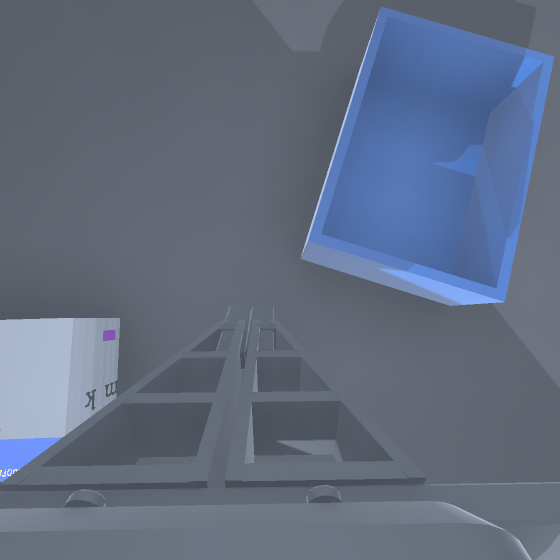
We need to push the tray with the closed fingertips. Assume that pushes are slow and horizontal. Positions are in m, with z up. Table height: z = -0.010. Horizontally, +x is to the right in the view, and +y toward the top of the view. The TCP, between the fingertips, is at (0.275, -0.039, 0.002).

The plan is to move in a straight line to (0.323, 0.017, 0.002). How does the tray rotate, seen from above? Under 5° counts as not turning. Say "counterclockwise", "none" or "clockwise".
clockwise
